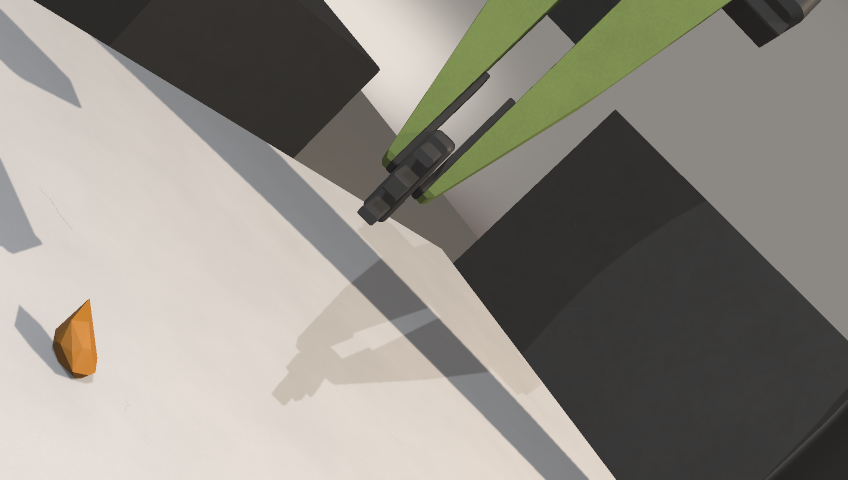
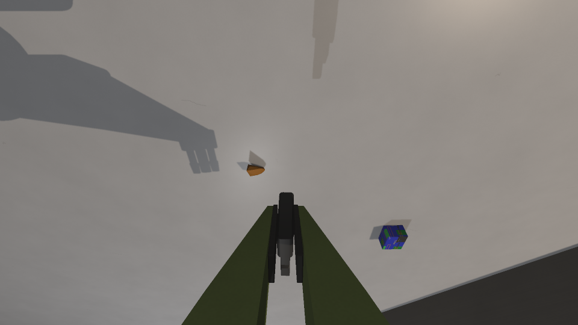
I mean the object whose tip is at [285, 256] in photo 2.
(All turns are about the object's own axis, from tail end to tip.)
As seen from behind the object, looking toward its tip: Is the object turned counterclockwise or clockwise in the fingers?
Clockwise
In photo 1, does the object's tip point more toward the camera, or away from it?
Toward
